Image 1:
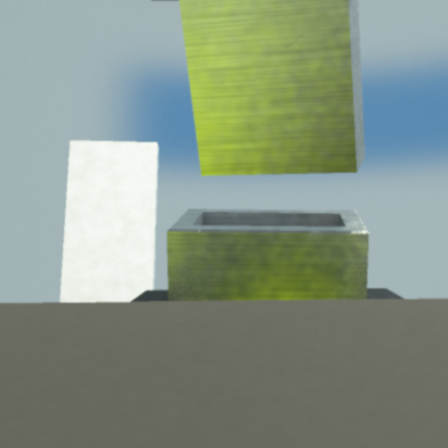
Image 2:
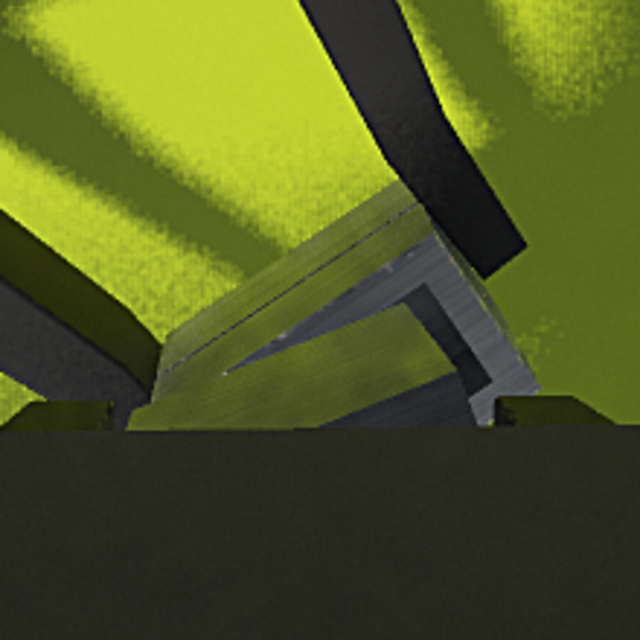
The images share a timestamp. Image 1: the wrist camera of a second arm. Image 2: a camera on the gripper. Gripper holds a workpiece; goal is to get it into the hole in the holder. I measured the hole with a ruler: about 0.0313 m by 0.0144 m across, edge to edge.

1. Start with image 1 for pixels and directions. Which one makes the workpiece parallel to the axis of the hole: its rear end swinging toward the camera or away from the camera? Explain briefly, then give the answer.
If it were straight, the workpiece would be seen about 84° from end-on
It's seen about 77° from end-on
Its rear end leans 84 - 77 = 7° toward the camera, so its leading end points away from the camera
Answer: Away
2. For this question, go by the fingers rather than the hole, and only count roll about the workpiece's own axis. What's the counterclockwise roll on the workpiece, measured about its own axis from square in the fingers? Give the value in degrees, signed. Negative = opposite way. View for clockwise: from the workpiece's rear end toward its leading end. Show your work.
Across its leading end, its midline runs from x=213, y=167 to x=361, y=164
Square in the fingers, that would run from x=227, y=161 to x=352, y=171
So it's rolled about 21° counterclockwise
Answer: 21
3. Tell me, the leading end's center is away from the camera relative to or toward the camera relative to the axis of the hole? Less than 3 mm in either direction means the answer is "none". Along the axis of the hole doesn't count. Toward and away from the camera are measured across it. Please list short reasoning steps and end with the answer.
Image 1: leading end at x=285, y=165, hole at x=270, y=219
Image 2: leading end at x=293, y=416, hole at x=346, y=407
Let g be the gap along the axis, d the offset away from image 1's camera, and s the offset to the right in image 1
s ≈ 3.0 mm
In image 1 it looks 10.7 mm out along the axis: 0.98 g + 0.2 d = 10.7
In image 2 it looks -0.1 mm out along the axis: 0.34 g + 0.84 d + 0.43 s = -0.1
Solving: g = 12.3 mm, d = -6.6 mm
Answer: Toward
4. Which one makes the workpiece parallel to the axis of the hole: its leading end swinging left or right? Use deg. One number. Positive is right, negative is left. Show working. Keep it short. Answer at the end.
Leading end at x=285, y=165
30 mm back along its center line: x=272, y=9
If it were straight, that would be at x=286, y=11
The difference has a component of 14.7 px left
At about 5.28 px/mm, that's 14.7 / 5.28 = 2.8 mm
Its rear end leans asin(2.8 / 30) = 5° that way, so its leading end points right
Answer: -5
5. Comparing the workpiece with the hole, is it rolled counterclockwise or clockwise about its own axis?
Clockwise
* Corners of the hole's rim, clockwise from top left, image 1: x=202, y=212, x=339, y=213, x=345, y=226, x=191, y=225
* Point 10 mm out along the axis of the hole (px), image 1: x=270, y=172
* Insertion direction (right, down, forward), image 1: [-0.02, 0.99, 0.16]
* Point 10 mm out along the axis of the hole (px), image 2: x=350, y=439
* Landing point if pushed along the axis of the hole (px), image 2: x=291, y=378
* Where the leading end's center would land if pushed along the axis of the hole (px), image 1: x=284, y=225
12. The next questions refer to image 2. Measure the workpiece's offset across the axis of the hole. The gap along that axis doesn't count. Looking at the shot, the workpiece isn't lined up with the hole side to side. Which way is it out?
Left
